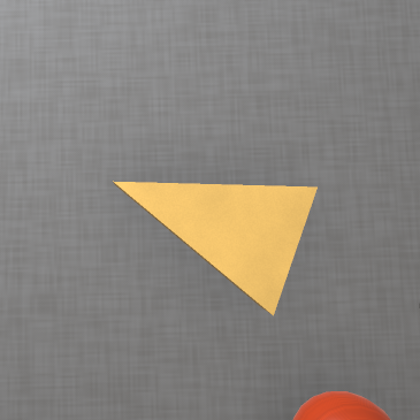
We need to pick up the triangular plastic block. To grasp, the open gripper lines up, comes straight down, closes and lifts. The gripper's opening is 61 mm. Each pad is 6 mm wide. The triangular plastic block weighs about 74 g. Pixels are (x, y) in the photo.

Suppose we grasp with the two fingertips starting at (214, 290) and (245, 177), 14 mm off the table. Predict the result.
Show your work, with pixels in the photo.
Way in: clear.
The fingers overlap it by 11 mm from their tips.
Width at the pads: 47 mm
Once gripped, the pads press on it about 20° from head-on.
Weight: about 74 g
Center of mass: (229, 226), 1 mm horizontally from the middle of where it's gripped
The pads can hold that.
Answer: It's held firmly, and lifts cleanly.
